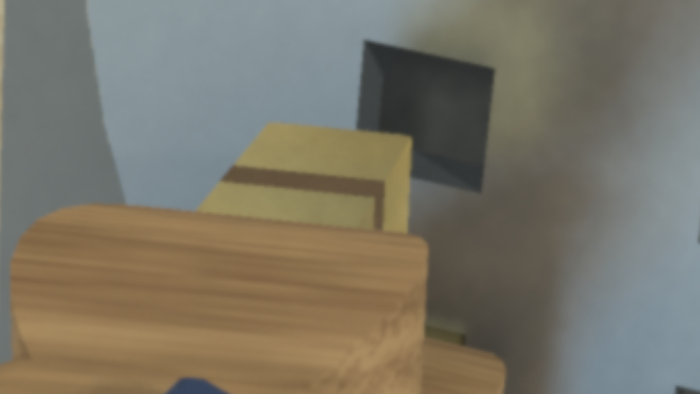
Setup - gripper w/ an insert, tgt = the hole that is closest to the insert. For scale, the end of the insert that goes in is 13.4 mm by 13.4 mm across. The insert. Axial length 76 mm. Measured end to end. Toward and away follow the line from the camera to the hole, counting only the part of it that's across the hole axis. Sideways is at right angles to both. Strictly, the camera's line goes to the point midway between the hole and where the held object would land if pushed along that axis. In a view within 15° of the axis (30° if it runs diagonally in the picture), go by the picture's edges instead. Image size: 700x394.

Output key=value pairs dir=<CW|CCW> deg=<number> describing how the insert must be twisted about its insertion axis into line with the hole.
dir=CW deg=3

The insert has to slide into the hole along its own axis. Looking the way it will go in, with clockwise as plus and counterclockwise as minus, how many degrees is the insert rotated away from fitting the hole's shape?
-3°

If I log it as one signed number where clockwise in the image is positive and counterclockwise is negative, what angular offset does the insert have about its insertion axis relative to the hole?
-3°

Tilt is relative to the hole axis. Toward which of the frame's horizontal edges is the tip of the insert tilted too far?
Toward the top edge

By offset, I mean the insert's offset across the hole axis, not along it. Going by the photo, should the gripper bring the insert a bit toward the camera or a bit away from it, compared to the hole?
A bit toward the camera, 3.7 mm.

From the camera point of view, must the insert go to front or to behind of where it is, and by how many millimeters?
To front, 3.7 mm

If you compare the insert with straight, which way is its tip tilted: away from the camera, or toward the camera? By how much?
Away from the camera, 5 degrees

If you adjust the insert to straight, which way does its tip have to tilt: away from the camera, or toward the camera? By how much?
Toward the camera, 5 degrees

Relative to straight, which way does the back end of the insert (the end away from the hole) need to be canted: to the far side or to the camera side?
Far side
